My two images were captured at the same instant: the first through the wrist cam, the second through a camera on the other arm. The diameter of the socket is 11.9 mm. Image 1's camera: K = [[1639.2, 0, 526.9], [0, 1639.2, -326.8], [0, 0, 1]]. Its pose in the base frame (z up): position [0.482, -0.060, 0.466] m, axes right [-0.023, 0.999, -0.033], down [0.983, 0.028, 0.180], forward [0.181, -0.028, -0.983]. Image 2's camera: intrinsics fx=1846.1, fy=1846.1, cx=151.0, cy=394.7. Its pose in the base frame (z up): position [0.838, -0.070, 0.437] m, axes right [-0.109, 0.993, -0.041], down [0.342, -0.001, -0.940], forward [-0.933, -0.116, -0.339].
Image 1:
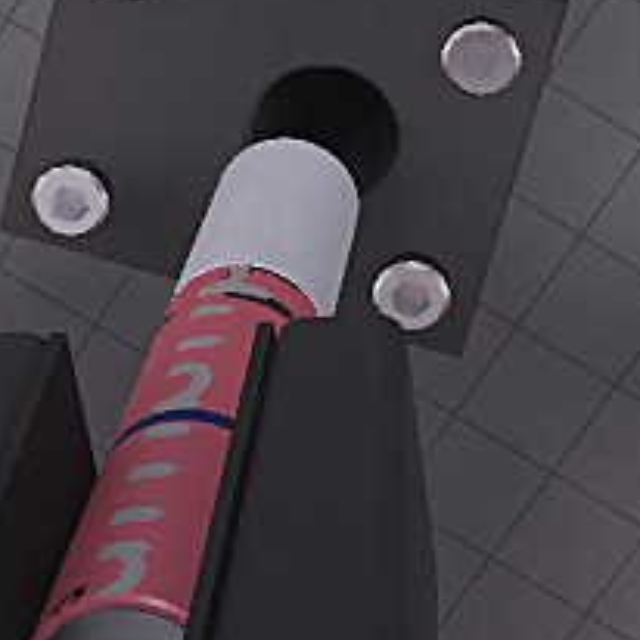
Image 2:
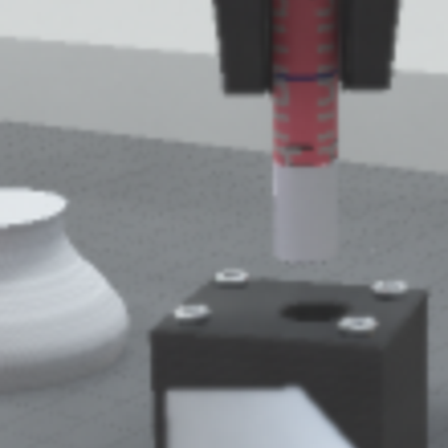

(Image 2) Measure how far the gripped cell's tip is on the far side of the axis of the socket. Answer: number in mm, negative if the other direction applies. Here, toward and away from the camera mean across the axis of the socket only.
-0.2
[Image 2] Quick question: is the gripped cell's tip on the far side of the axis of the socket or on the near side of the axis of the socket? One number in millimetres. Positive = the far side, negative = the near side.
-0.2
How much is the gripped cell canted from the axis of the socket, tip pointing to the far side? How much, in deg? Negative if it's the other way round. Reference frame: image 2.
3
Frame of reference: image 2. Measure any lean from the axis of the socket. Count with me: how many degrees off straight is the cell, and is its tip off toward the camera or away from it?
3 degrees, away from the camera.
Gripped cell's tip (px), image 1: (288, 200)
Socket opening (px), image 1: (324, 139)
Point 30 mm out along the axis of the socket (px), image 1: (249, 362)
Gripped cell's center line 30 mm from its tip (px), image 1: (195, 486)
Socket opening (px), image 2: (314, 309)
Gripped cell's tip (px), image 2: (306, 255)
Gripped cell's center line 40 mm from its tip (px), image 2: (303, 12)
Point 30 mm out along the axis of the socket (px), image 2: (312, 132)
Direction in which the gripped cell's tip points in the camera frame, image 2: [0.05, 0.92, 0.38]
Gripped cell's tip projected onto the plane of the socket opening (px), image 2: (307, 310)
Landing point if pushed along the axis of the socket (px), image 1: (309, 141)
